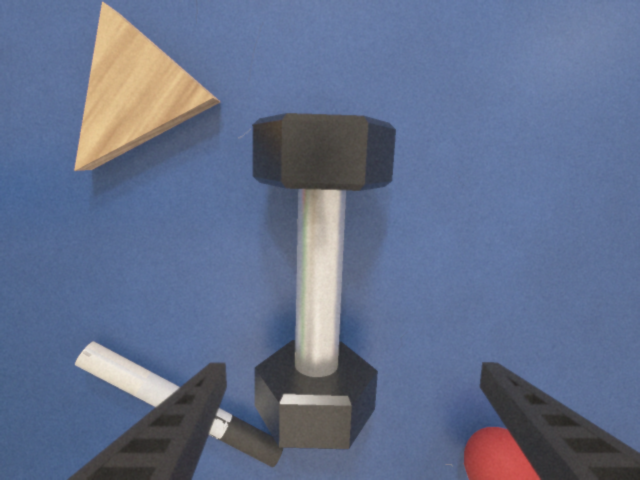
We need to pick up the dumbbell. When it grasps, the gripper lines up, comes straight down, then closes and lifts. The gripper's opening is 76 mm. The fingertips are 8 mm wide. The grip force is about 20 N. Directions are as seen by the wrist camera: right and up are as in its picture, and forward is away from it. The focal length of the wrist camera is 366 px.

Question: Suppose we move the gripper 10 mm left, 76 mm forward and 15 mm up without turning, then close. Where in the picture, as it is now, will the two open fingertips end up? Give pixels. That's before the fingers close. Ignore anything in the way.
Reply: [245, 290] and [396, 290]

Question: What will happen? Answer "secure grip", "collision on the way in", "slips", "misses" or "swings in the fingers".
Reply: slips
